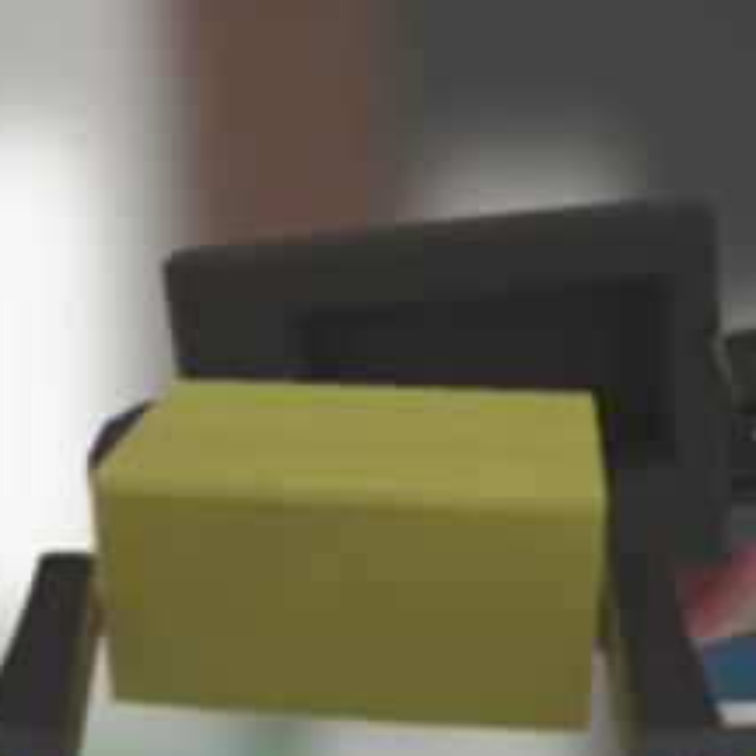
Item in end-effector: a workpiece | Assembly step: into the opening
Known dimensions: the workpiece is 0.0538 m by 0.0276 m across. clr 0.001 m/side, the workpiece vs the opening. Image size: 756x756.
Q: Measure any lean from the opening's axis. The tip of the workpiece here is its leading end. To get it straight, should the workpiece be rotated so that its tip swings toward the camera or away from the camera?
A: Away from the camera

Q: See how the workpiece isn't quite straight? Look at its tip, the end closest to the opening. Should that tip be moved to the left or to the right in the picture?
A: Left

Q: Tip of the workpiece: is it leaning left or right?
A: Right.

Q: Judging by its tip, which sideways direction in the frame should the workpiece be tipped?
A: Left

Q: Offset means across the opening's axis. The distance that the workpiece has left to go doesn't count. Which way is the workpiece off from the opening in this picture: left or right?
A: left

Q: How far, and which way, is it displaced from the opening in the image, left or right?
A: 17.3 mm left

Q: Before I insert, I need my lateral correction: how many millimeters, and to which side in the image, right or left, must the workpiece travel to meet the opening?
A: 17.3 mm, right

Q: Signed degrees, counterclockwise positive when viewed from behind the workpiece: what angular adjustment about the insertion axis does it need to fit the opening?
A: +7

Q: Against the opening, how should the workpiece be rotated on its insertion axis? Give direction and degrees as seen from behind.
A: Anticlockwise 7°

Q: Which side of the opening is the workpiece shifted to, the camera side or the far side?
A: The far side, 2.9 mm.
